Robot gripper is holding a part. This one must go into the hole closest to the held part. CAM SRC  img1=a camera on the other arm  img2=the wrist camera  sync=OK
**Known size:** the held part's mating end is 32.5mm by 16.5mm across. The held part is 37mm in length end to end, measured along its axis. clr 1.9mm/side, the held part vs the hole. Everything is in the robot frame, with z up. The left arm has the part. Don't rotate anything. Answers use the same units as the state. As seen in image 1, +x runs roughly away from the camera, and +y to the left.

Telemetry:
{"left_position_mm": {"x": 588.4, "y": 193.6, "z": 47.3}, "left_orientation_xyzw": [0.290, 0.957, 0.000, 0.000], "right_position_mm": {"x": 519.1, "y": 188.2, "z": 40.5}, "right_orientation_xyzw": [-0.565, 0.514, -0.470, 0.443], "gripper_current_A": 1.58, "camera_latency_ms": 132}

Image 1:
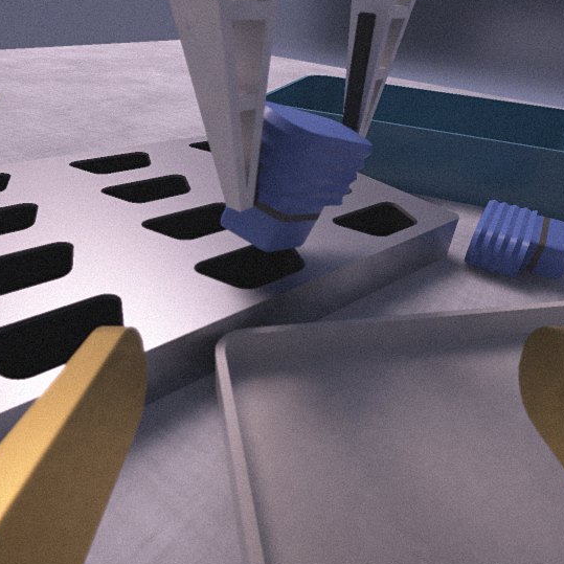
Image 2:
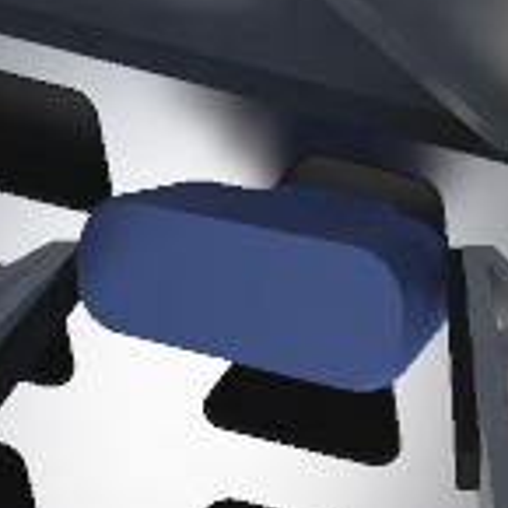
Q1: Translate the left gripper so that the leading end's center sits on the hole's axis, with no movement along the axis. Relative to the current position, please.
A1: {"x": -2.3, "y": 2.7, "z": 0.0}

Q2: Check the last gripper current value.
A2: 1.58 A

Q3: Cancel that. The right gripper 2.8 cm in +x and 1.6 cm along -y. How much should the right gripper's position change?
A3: {"x": 28.0, "y": -16.0, "z": 0.0}
